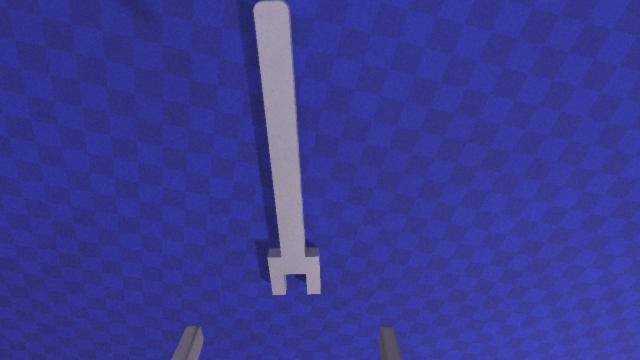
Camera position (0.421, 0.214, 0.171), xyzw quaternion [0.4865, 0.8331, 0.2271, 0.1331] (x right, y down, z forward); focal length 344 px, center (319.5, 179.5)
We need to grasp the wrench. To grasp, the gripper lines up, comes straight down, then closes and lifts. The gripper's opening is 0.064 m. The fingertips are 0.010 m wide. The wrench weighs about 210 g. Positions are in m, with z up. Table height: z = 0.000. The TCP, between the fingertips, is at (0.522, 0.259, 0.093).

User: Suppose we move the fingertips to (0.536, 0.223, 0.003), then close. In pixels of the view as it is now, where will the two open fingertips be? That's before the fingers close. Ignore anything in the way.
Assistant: (179, 187) and (290, 188)

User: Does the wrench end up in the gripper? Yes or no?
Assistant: No
